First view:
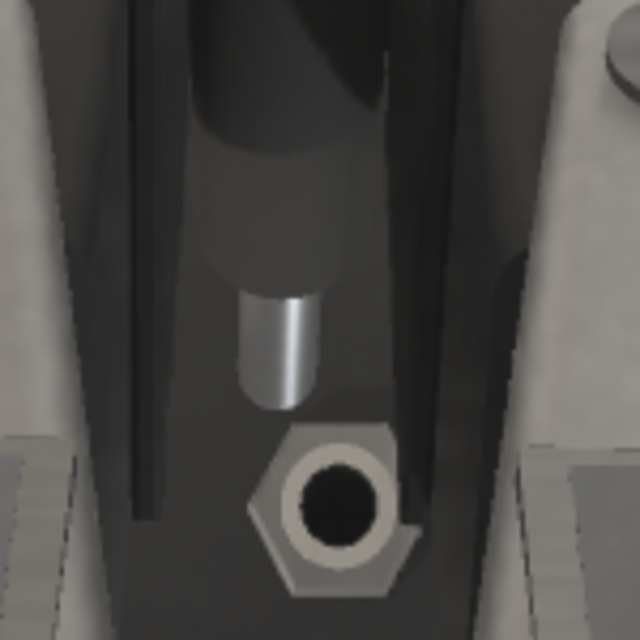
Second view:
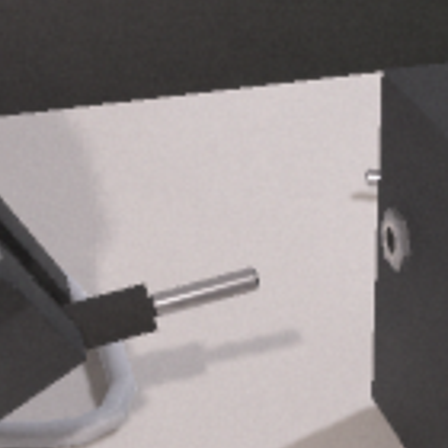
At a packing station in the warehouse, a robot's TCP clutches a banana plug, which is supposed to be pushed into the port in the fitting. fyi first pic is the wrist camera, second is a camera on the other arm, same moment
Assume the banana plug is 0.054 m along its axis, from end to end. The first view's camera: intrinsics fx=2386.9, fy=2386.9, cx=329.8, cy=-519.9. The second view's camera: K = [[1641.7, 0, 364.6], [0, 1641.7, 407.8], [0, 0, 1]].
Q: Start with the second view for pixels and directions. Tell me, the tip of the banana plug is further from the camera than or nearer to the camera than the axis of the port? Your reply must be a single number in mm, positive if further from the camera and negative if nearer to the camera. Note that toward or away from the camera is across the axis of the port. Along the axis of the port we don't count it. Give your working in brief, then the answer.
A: Tip at (257,277), port at (390,240)
Gap along the axis ≈ 24.0 mm
Pushed straight in, it lands at (394,258)
Its miss has a component of 1.6 px nearer to the camera
Scale that way ≈ 1.91 px/mm
Offset = 1.6 / 1.91 = 0.8 mm
Answer: -0.8
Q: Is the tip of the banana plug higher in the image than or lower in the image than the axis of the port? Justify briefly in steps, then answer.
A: Tip at (257,277), port at (390,240)
Gap along the axis ≈ 24.0 mm
Pushed straight in, it lands at (394,258)
Its miss has a component of 18.2 px toward the bottom of the picture
Scale that way ≈ 5.95 px/mm
Offset = 18.2 / 5.95 = 3.1 mm
Answer: lower
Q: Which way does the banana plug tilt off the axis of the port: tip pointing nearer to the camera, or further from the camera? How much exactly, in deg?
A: nearer, 9°
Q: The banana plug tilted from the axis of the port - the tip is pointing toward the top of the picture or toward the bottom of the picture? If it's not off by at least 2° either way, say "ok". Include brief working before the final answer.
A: Tip at (257,277)
20 mm back along its center line: (139,310)
If it were straight, that would be at (138,294)
The difference has a component of 15.7 px toward the bottom of the picture
At about 6.2 px/mm, that's 15.7 / 6.2 = 2.5 mm
Its back end leans asin(2.5 / 20) = 7° that way, so its tip points toward the top of the picture
Answer: up
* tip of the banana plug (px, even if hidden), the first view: (276,375)
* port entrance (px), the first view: (338,505)
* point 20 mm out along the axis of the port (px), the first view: (323,438)
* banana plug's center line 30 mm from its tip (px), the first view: (287,83)
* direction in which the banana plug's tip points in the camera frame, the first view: [-0.03, 0.68, 0.73]
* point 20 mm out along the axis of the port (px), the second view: (277,256)
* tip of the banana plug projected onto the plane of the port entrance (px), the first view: (302,464)
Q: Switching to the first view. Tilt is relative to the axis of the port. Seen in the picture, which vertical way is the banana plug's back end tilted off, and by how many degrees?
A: Up, 11°
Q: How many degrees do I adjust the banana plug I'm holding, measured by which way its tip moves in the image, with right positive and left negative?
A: 4°
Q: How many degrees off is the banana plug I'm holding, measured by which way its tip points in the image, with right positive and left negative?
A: -4°
